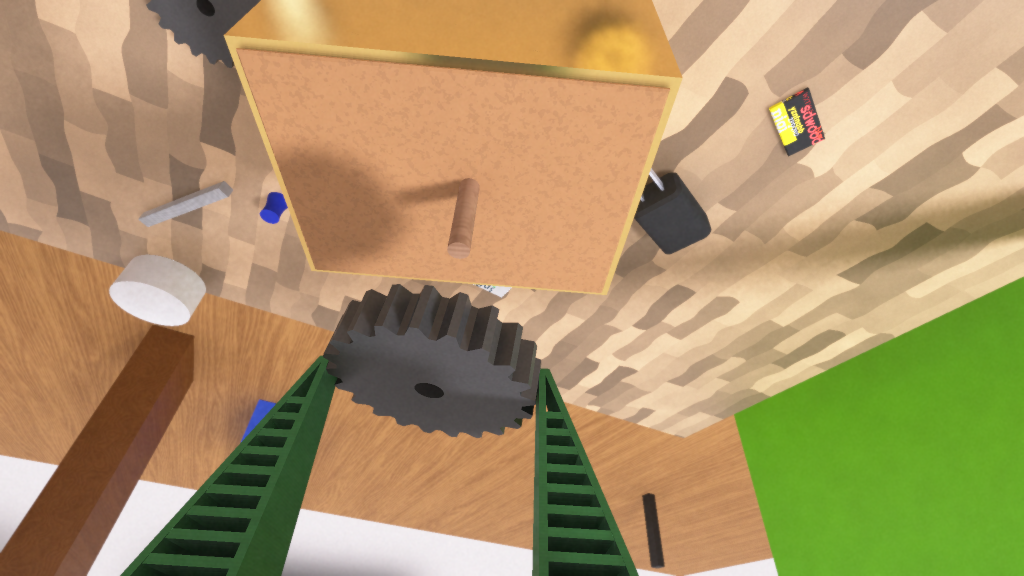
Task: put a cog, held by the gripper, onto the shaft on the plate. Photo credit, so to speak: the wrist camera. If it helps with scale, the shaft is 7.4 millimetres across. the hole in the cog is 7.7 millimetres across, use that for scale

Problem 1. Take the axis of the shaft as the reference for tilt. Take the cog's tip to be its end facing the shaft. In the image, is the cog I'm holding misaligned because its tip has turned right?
Yes
